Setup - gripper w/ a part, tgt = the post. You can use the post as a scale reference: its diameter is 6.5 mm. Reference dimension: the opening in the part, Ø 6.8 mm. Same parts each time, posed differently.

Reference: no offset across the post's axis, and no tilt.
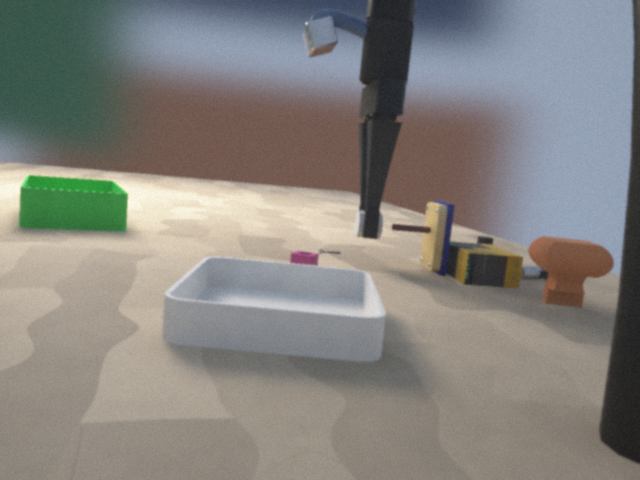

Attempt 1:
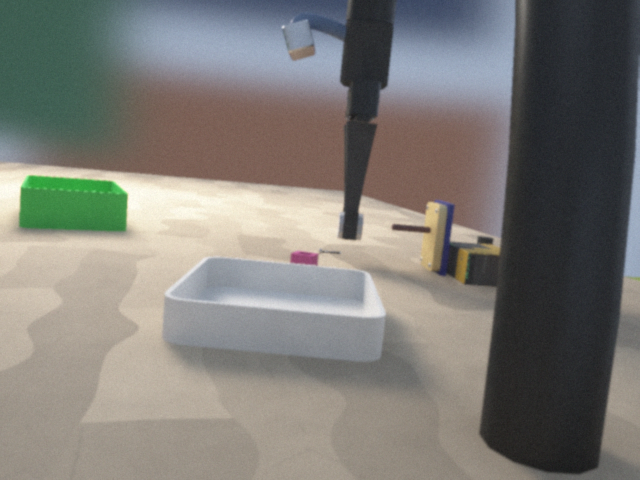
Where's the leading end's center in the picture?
(362, 227)
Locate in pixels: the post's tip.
(392, 226)

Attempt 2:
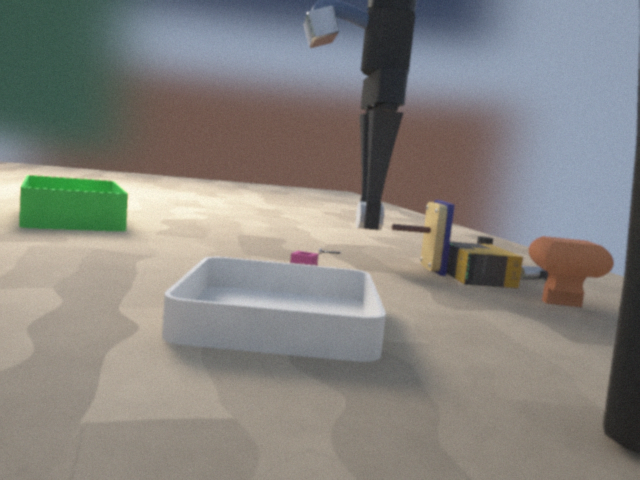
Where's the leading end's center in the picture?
(381, 217)
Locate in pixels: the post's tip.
(392, 226)

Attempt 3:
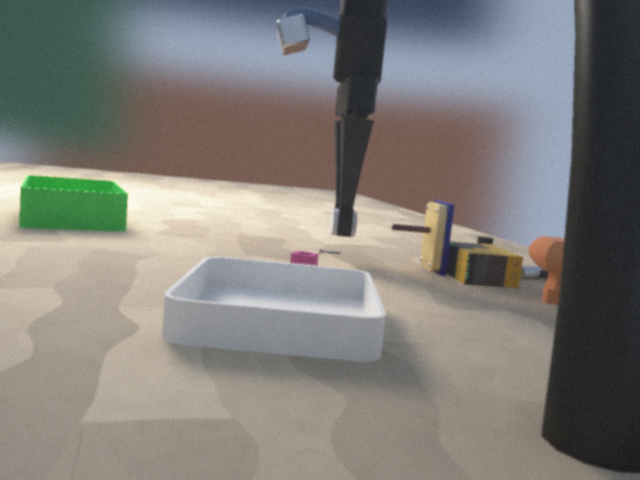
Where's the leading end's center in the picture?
(355, 224)
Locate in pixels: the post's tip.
(392, 226)

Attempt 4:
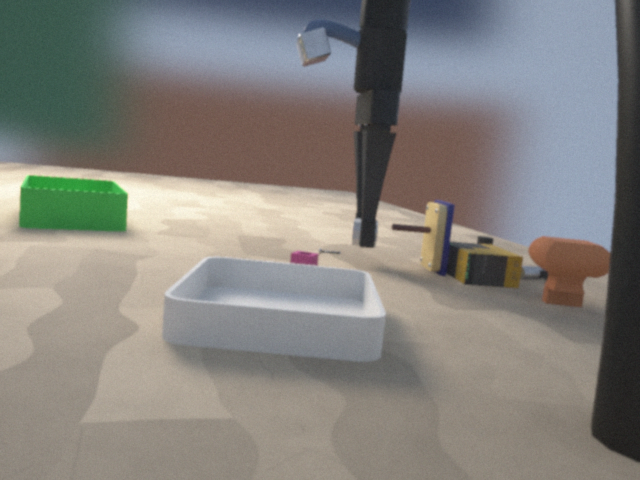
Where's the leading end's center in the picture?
(377, 234)
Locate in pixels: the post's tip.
(392, 226)

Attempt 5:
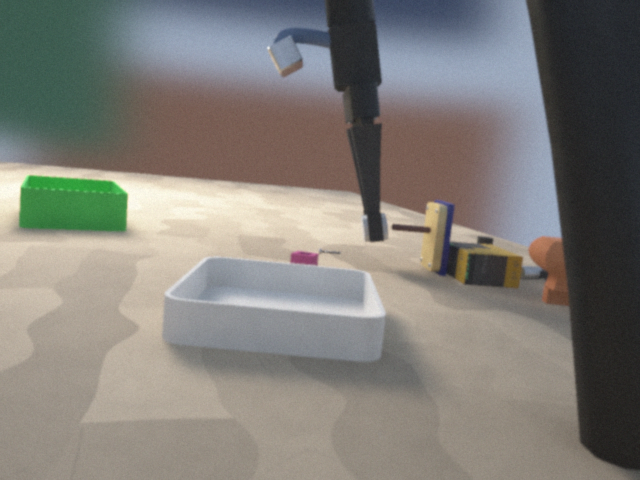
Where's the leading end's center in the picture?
(386, 226)
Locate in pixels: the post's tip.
(392, 226)

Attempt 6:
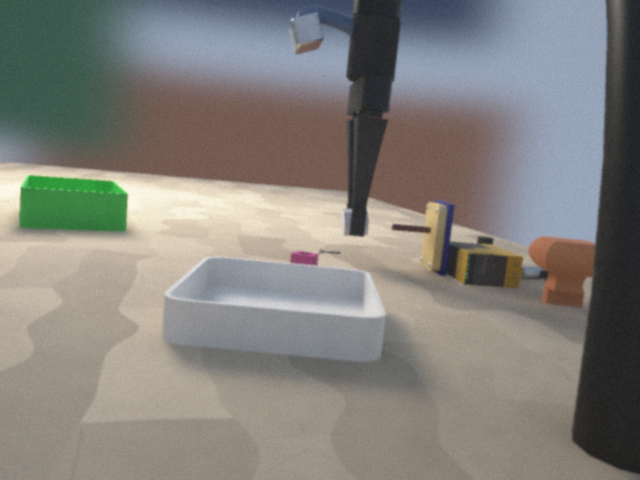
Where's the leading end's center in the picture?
(366, 222)
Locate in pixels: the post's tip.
(392, 226)

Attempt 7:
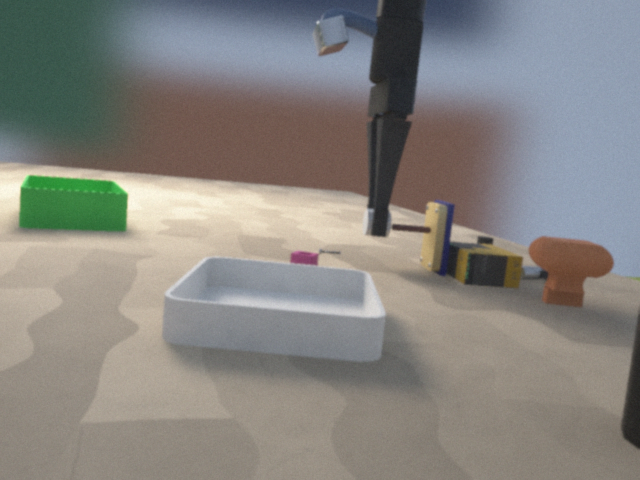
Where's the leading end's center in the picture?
(388, 224)
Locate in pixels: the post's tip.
(392, 226)
